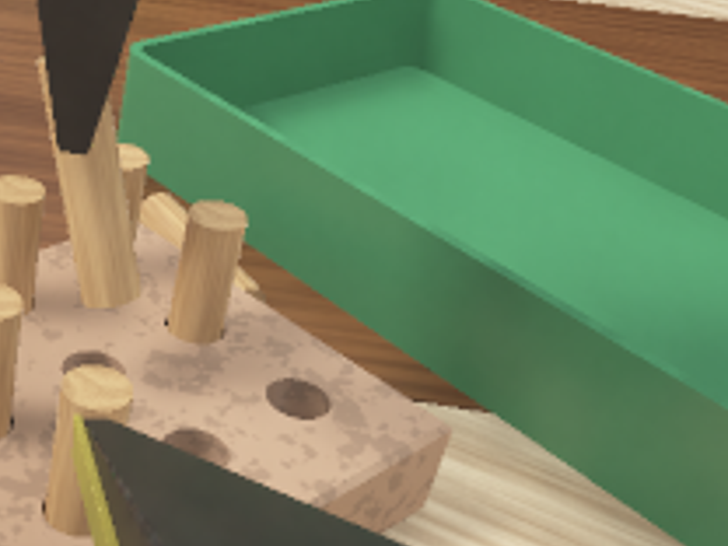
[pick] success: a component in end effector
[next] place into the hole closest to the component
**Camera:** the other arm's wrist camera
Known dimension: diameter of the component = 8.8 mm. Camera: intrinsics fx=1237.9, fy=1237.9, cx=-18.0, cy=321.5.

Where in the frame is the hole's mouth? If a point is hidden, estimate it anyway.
(93, 370)
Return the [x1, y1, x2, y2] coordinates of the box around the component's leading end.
[81, 284, 141, 308]
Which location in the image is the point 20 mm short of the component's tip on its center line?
(88, 163)
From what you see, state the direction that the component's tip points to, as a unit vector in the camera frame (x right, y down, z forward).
[0.20, 0.91, 0.37]
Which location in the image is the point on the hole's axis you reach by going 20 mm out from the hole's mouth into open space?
(110, 258)
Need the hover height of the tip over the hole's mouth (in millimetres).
13.5 mm
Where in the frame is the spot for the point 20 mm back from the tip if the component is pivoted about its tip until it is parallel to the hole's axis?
(130, 173)
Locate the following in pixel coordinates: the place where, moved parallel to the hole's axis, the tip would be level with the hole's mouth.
(100, 369)
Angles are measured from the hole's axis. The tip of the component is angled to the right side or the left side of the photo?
It is angled to the right side.
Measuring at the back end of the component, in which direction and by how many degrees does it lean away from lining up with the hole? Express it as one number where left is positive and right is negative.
+17.3°
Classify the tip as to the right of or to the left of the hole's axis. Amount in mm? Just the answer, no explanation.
right, 0.9 mm
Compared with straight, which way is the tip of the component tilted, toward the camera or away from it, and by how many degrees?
Toward the camera, 11.0°
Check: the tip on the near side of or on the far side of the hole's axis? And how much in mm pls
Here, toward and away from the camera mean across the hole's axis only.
far side, 0.4 mm
